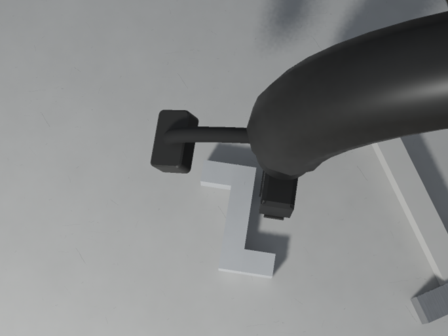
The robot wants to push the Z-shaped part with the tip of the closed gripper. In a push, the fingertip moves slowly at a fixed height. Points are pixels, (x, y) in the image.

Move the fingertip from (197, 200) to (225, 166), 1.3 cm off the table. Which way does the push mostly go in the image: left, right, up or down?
up

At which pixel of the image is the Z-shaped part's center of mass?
(237, 218)

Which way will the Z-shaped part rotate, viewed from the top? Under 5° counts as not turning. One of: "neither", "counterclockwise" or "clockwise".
clockwise
